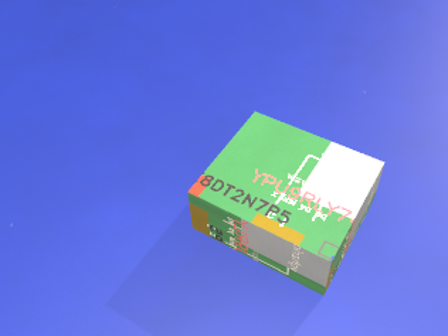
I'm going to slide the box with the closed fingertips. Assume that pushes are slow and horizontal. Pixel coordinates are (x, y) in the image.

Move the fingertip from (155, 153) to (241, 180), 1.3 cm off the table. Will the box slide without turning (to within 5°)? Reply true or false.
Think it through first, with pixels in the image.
In the image, it goes mostly right.
The center of mass is at (286, 195).
The push's line passes through the center of mass.
Pushing right, through the center of mass, slides it with almost no turn.
Answer: true
